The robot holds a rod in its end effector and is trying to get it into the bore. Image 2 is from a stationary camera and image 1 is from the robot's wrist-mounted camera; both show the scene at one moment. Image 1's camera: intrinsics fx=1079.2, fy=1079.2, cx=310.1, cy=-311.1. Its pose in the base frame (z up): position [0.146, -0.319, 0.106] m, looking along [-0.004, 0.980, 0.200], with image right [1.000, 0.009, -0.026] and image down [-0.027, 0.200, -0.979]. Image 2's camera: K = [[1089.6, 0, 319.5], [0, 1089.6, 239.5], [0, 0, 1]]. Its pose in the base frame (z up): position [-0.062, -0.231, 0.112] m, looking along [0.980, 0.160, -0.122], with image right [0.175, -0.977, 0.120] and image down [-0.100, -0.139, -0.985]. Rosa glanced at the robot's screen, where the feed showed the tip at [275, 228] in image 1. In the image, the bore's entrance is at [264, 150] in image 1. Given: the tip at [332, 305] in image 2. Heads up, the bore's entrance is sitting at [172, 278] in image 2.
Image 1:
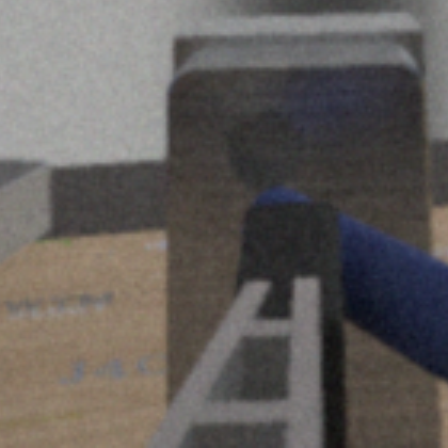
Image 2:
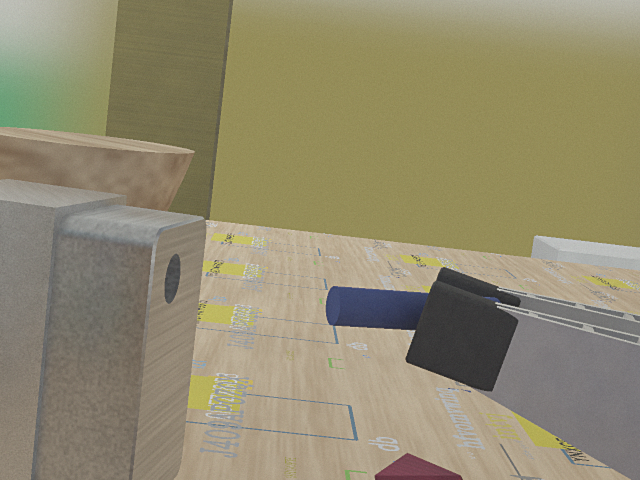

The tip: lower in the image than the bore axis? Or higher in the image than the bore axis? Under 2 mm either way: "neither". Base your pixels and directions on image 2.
neither
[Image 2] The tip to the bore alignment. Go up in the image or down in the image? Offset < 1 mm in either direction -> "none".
none
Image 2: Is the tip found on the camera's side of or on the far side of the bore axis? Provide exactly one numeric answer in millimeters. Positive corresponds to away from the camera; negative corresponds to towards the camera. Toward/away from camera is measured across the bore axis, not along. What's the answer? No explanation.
2.9
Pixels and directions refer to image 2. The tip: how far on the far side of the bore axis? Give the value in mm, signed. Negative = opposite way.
2.9
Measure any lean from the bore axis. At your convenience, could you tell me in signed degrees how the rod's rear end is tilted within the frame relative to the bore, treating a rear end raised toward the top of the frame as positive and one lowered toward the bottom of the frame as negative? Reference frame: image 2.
+4°
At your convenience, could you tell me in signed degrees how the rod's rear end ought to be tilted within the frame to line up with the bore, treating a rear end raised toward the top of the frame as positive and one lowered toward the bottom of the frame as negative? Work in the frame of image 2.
-4°
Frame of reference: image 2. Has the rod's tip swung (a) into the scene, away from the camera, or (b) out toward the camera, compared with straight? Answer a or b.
b
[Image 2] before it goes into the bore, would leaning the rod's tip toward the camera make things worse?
yes
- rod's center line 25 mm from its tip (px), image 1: [418, 305]
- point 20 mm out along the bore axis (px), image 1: [254, 189]
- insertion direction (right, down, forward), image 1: [0.01, 0.20, 0.98]
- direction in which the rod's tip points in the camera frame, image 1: [-0.49, 0.18, 0.85]
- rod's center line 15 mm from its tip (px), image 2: [404, 310]
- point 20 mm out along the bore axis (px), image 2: [273, 294]
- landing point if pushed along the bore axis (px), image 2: [176, 282]
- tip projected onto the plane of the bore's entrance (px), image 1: [285, 158]
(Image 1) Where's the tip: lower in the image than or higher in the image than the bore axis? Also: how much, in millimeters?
lower, 1.0 mm
